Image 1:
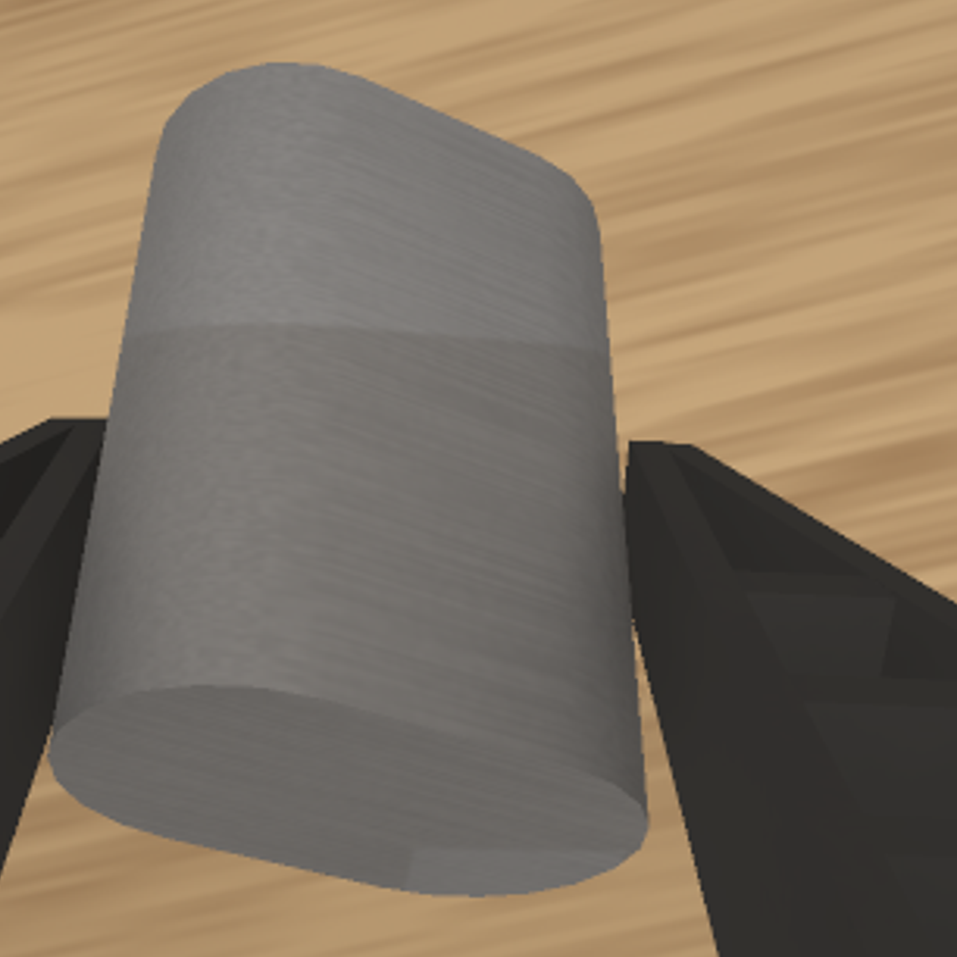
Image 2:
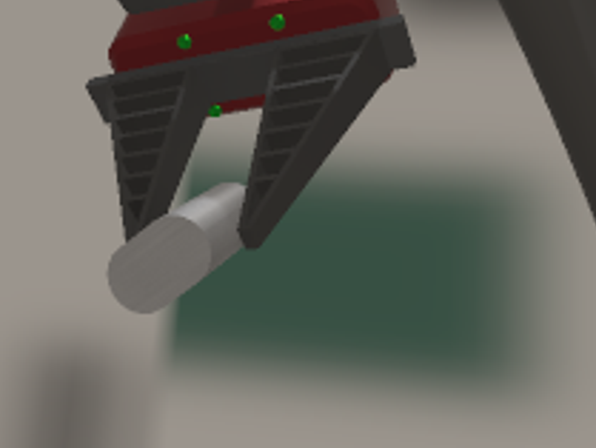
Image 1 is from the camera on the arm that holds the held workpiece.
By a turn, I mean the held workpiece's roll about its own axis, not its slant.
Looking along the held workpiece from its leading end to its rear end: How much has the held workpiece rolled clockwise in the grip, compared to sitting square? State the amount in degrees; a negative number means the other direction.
-27
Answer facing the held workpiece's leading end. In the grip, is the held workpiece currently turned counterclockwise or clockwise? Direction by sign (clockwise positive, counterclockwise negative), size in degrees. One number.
-27
